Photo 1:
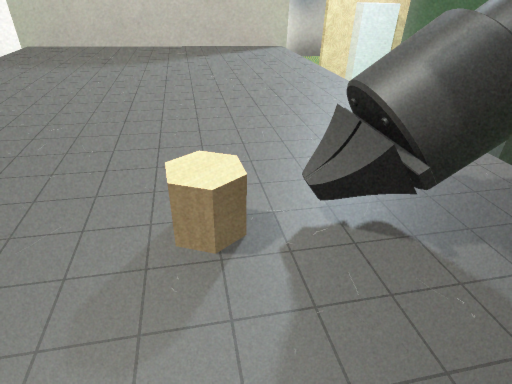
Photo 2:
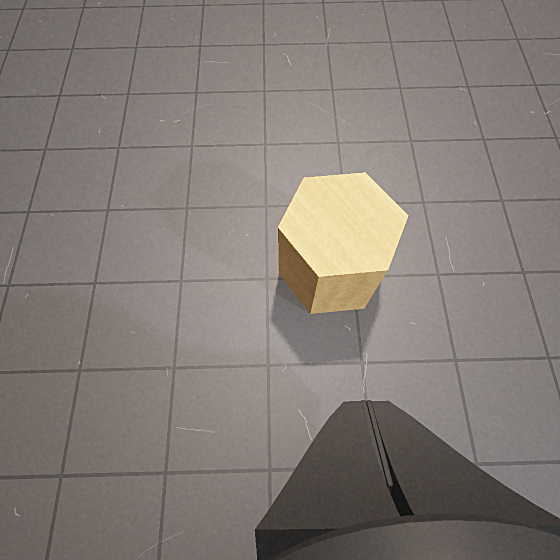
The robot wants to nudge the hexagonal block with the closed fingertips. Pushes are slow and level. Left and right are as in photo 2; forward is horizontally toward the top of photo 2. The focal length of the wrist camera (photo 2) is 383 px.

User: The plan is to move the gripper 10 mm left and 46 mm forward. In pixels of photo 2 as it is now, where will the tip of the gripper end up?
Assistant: [326, 280]

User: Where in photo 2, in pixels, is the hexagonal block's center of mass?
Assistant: [336, 247]

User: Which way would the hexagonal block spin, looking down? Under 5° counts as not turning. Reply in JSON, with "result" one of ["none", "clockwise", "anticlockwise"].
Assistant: {"result": "clockwise"}

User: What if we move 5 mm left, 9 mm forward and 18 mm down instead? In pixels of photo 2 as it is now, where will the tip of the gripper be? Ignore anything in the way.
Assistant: [338, 392]

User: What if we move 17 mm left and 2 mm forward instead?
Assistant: [308, 406]

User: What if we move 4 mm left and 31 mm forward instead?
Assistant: [346, 320]
